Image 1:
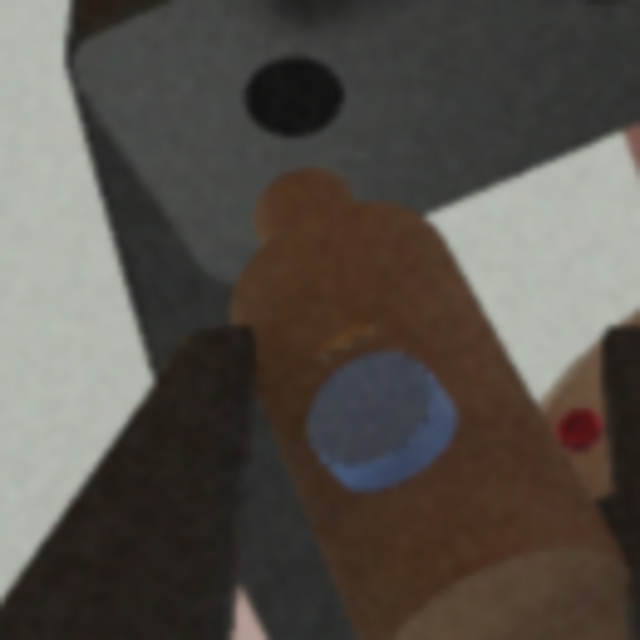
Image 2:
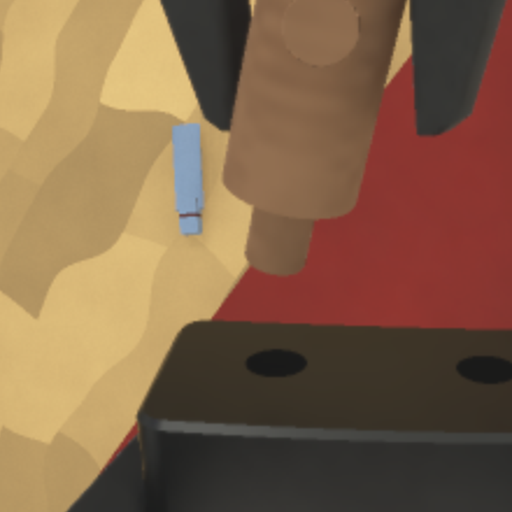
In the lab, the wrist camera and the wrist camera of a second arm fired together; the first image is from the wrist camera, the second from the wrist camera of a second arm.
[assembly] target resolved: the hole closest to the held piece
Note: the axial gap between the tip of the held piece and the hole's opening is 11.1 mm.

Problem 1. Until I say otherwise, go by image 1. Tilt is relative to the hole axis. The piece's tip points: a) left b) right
a
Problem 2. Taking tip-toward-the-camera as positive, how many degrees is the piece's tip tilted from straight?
2 degrees
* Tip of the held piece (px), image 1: (302, 207)
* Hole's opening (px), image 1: (294, 97)
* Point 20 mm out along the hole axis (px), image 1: (310, 308)
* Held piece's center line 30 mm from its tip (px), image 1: (486, 590)
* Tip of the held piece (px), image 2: (274, 260)
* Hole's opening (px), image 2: (276, 362)
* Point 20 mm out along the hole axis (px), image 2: (273, 171)
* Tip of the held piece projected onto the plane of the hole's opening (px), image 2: (276, 362)
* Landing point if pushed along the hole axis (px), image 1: (294, 97)
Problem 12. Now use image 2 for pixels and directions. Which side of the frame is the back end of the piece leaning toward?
Right
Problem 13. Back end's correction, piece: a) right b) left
b
